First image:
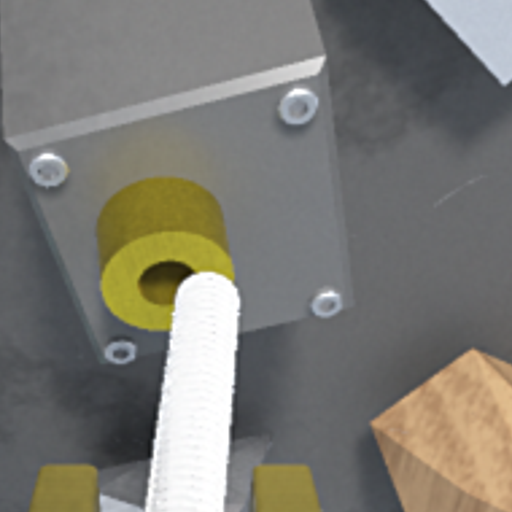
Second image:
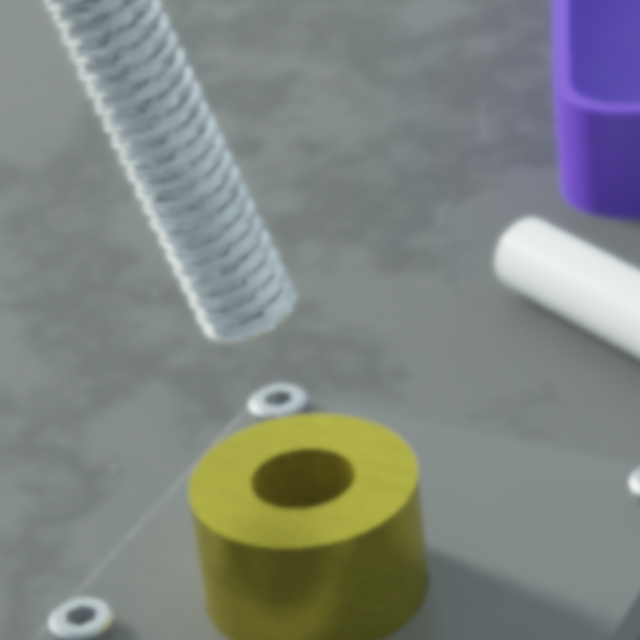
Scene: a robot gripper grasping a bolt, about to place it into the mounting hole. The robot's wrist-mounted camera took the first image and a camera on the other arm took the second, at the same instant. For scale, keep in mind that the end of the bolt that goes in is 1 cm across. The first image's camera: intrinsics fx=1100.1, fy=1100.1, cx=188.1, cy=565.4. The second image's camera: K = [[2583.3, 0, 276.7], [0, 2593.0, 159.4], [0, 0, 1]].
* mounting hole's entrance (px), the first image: (167, 283)
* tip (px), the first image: (207, 299)
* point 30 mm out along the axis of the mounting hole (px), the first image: (187, 422)
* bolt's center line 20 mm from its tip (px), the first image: (199, 378)
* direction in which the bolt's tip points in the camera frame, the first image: [0.07, -0.73, 0.68]
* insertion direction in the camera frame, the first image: [-0.11, -0.85, 0.51]
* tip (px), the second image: (251, 314)
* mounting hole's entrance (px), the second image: (302, 478)
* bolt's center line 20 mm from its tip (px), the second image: (172, 147)
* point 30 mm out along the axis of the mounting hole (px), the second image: (268, 209)
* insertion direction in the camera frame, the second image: [0.11, 0.88, 0.46]
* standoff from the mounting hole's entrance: 13 mm
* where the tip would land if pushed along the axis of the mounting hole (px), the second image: (266, 426)
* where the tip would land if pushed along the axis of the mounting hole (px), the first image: (198, 240)
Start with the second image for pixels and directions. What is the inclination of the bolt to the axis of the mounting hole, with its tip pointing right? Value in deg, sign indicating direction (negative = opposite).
+16
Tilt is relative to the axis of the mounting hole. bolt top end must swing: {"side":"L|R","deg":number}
{"side":"R","deg":16}
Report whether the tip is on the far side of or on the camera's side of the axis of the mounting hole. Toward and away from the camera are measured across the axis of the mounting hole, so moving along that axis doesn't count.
far side
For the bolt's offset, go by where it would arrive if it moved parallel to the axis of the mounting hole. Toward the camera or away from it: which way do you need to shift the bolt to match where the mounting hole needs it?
Toward
